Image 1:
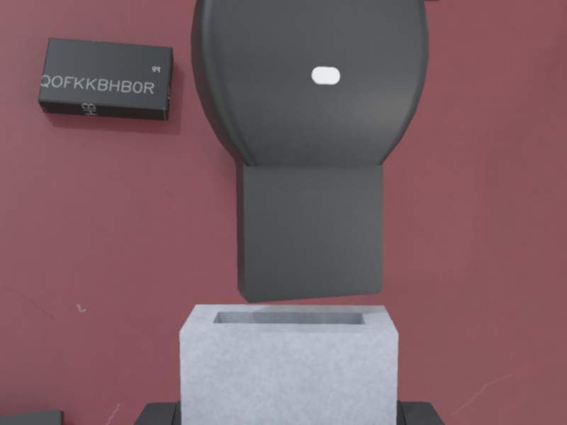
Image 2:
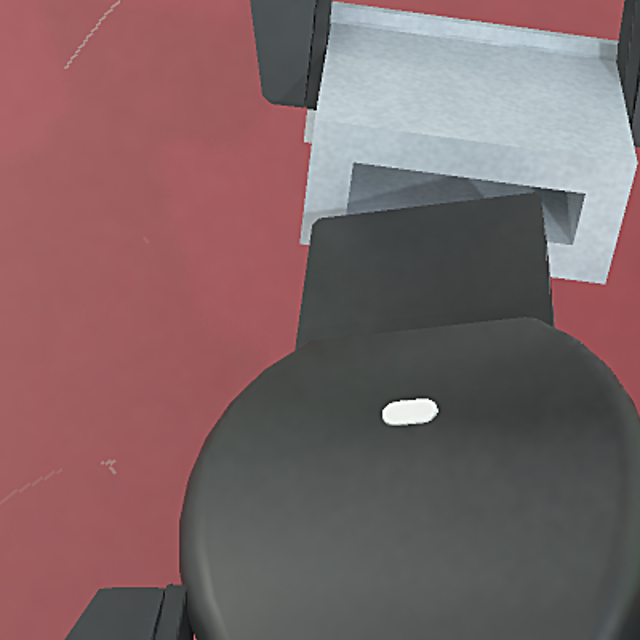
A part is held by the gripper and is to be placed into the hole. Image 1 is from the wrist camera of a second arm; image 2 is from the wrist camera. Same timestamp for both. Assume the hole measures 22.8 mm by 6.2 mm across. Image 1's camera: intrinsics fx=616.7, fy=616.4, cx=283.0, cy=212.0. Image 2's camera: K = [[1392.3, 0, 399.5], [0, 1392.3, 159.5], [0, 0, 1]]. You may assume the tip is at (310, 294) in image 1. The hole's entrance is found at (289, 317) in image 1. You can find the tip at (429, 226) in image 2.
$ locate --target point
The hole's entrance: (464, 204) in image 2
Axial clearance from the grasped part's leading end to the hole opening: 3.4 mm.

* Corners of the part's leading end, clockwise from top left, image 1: (241, 296), (365, 287), (379, 293), (248, 303)
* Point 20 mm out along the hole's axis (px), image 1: (289, 188)
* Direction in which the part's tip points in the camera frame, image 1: [0.01, 1.00, 0.08]
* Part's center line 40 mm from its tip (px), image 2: (423, 556)
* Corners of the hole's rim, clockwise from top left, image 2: (353, 162), (585, 193), (572, 245), (345, 215)
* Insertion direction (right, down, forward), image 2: [0.03, -0.52, 0.85]
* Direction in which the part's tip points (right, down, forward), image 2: [0.03, -0.56, 0.83]
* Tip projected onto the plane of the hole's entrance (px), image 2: (430, 206)
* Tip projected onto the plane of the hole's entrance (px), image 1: (310, 316)

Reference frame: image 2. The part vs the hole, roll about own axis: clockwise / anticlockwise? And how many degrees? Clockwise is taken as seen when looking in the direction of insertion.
Anticlockwise, 17°

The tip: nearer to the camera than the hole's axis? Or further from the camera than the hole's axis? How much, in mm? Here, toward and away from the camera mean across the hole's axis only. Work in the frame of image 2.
Further, 0.3 mm

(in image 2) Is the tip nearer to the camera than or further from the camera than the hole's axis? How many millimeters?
Further, 0.3 mm

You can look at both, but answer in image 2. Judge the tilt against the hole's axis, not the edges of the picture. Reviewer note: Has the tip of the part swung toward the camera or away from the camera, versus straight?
The tip has swung 2° toward the camera.

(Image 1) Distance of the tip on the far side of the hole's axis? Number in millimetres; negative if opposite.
0.8

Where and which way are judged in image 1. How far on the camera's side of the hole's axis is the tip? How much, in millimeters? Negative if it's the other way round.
-0.8
